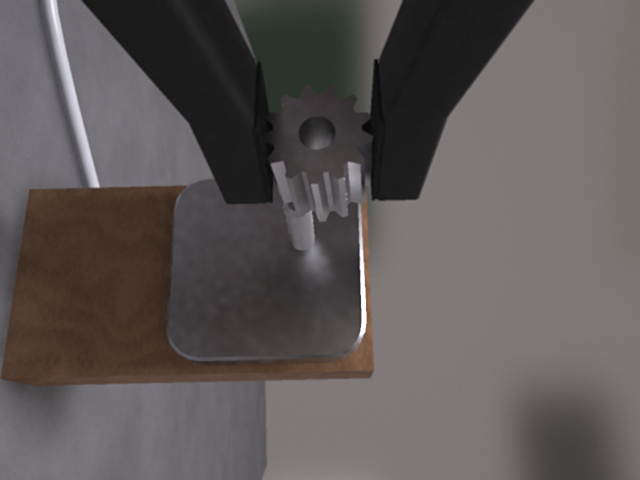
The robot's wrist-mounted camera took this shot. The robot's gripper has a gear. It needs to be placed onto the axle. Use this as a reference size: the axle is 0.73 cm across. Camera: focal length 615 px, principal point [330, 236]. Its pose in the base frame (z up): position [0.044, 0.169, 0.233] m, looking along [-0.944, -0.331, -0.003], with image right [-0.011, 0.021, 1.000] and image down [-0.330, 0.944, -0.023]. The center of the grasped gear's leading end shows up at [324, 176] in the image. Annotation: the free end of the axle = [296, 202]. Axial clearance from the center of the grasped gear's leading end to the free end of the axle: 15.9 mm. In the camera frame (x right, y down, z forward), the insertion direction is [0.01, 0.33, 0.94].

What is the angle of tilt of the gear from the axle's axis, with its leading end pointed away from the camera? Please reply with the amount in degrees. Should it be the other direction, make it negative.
-1

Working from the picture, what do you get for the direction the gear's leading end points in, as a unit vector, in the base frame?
[-1.00, 0.01, 0.05]

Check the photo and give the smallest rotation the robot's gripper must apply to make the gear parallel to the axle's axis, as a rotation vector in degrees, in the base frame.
[0, -3, 1]

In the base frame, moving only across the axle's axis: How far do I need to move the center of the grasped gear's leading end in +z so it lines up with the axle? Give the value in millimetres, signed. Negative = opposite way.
-7.4

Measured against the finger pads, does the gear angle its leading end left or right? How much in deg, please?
right, 3°

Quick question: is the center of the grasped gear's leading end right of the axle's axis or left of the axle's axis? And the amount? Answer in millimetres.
right, 7.4 mm

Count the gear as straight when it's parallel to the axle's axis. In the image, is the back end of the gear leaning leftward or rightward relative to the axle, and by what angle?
Leftward, 3°

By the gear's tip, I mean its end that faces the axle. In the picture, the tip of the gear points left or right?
right
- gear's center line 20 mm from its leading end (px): [317, 133]
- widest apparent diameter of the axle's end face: 18 px
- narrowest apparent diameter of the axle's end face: 16 px
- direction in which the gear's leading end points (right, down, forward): [0.07, 0.34, 0.94]
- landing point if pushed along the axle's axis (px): [325, 202]
